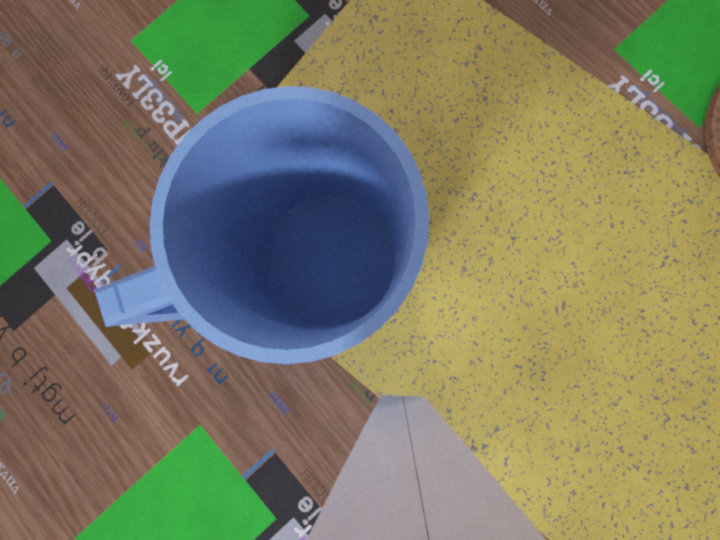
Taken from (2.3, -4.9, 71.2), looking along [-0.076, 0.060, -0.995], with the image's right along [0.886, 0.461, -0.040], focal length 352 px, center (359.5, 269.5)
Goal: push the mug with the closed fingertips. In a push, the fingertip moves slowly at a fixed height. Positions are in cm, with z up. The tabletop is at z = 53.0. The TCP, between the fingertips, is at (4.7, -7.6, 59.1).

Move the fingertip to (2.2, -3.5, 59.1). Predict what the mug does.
It slides, and turns counterclockwise by about 20° (seen from above).

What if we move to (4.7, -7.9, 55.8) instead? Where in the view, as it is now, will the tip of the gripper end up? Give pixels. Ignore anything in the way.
(392, 389)

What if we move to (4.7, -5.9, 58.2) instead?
(420, 358)
